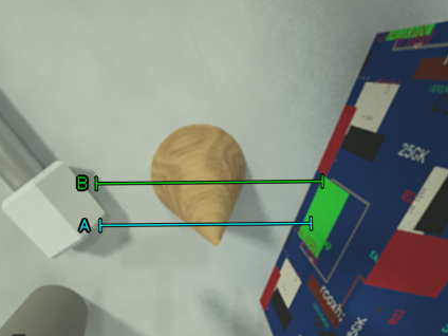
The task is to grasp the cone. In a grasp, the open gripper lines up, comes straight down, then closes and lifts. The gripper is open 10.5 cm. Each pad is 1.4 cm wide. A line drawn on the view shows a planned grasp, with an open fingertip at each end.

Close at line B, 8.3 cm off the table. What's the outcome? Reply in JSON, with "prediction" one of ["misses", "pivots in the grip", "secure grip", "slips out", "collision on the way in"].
{"prediction": "misses"}
